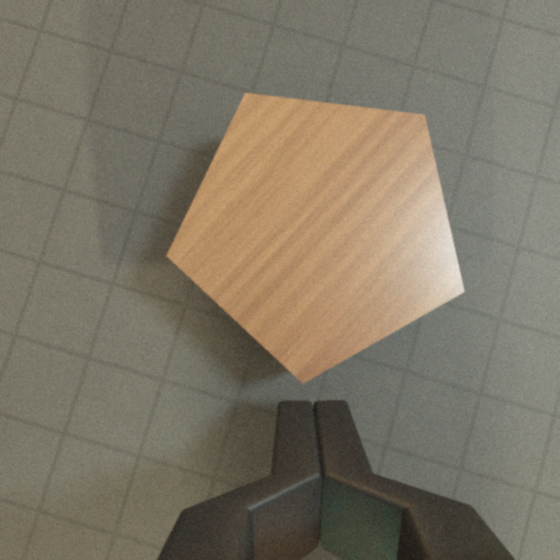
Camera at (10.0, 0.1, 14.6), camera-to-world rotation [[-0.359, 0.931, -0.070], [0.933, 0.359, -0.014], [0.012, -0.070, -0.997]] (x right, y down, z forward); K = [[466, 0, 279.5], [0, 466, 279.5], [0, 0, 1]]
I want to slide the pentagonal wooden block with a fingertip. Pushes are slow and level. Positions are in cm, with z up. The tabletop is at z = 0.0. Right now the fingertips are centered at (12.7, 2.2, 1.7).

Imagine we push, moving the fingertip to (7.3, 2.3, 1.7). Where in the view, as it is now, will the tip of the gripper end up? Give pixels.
(383, 252)

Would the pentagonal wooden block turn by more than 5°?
Yes.
